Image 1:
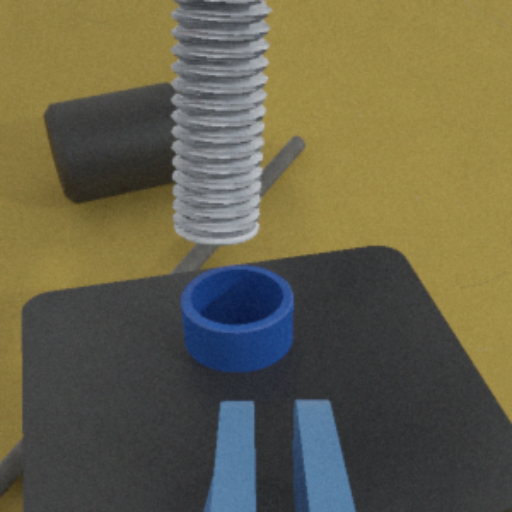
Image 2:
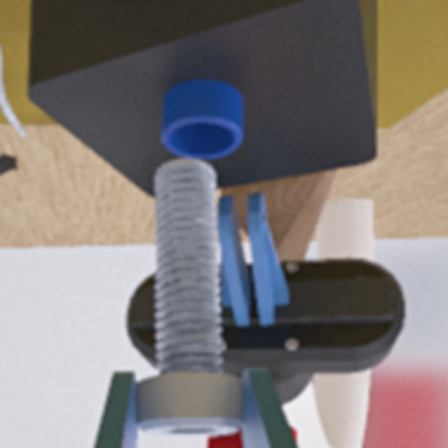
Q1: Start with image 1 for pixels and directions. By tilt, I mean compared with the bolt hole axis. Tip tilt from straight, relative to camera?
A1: 9° toward the camera.
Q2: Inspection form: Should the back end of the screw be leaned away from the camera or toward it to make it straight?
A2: The back end should be leaned 9° toward the camera.
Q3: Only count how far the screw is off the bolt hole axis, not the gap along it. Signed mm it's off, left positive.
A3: 3.2 mm
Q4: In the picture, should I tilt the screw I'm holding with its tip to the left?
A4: No
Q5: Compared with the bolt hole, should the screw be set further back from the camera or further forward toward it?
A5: Further forward
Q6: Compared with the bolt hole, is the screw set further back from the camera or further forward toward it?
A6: Further back
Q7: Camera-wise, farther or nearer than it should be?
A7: Farther
